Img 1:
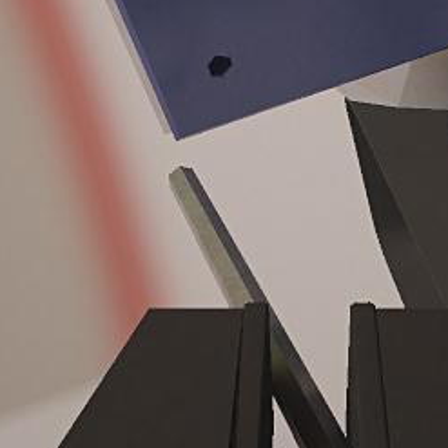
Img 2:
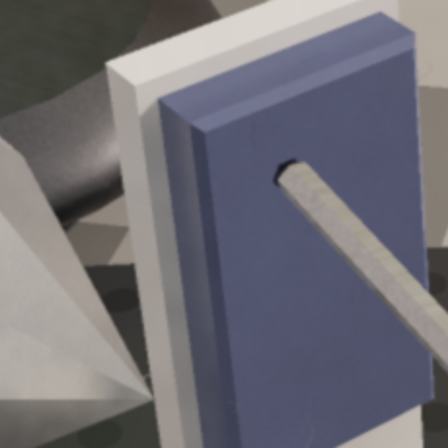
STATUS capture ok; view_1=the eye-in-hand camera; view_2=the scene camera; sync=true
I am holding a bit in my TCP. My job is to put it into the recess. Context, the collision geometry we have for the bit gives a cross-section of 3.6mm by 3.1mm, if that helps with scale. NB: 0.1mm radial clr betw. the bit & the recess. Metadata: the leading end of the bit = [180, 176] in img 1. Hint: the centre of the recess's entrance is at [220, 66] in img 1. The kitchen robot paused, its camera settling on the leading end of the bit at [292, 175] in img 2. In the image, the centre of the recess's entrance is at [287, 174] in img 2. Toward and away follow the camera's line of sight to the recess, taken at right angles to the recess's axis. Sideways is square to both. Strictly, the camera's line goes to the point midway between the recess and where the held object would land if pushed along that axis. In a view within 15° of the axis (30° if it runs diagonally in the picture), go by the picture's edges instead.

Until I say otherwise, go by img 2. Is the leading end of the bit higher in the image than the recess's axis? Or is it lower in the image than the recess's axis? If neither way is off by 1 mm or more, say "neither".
neither
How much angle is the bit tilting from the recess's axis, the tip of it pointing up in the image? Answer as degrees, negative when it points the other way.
7.9
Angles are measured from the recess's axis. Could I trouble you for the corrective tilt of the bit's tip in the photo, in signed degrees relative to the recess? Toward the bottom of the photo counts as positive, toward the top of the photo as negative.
+7.9°
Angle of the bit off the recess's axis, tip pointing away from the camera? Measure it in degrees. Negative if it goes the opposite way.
-10.8
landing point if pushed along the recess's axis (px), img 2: [225, 124]
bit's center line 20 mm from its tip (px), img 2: [417, 310]
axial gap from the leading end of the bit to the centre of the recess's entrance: 12 mm
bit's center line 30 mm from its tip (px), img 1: [273, 351]
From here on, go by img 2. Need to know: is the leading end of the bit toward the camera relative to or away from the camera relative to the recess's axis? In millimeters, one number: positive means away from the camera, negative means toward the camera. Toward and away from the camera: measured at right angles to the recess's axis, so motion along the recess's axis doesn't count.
-11
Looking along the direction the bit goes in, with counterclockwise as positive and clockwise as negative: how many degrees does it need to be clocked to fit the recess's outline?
13.9°
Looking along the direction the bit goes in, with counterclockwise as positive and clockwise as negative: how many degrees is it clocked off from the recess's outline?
-13.9°
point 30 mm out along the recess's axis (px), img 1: [253, 210]
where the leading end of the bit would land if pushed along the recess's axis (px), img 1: [175, 124]
